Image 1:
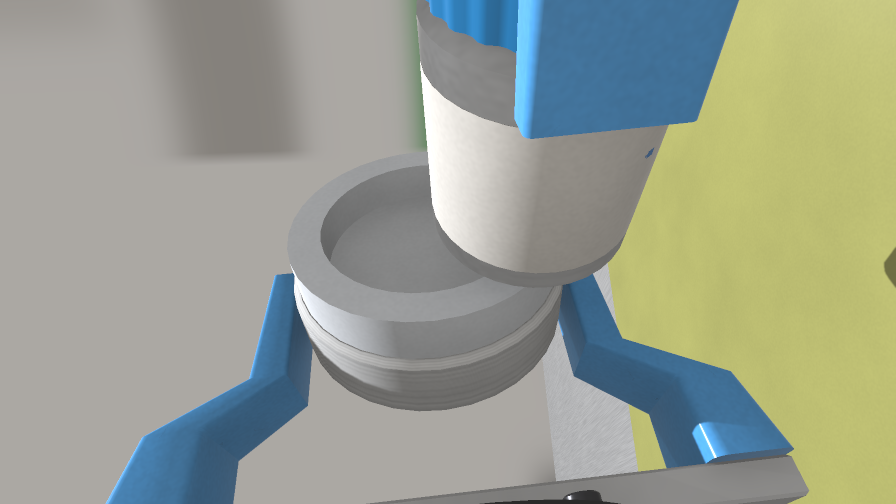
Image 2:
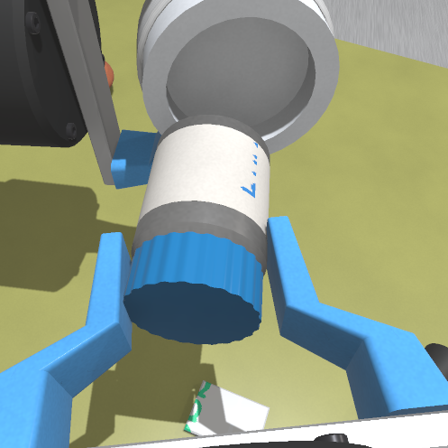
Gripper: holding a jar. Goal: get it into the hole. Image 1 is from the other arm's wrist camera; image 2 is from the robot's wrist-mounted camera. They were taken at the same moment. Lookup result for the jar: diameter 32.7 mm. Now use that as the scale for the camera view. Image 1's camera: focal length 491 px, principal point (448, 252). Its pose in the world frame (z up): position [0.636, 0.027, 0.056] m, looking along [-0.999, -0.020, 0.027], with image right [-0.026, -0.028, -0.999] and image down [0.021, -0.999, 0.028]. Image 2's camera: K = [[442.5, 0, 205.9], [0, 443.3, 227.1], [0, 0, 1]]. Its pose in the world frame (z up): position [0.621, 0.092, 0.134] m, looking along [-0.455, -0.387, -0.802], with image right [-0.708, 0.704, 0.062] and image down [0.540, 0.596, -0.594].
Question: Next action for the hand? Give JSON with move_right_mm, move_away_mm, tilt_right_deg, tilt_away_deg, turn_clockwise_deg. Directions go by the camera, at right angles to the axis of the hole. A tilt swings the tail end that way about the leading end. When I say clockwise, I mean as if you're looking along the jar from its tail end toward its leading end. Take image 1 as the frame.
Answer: {"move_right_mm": -18.9, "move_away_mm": 6.0, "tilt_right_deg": -2, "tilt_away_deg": 11, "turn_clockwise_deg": 0}
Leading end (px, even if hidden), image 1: (527, 216)
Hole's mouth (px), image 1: (423, 219)
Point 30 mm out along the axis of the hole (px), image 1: (406, 61)
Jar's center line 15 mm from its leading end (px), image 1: (536, 149)
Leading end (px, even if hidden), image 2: (213, 155)
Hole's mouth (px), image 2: (240, 90)
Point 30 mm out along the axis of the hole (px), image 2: (258, 172)
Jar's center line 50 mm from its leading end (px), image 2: (191, 312)
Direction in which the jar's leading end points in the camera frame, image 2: [0.11, -0.80, 0.59]
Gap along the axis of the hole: 4.4 mm
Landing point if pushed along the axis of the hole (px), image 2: (212, 145)
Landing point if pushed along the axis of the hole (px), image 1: (526, 235)
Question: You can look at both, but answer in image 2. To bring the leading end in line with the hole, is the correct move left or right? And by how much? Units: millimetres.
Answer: Right, 10.5 mm
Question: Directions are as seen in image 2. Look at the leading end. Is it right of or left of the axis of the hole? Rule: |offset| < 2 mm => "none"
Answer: Left
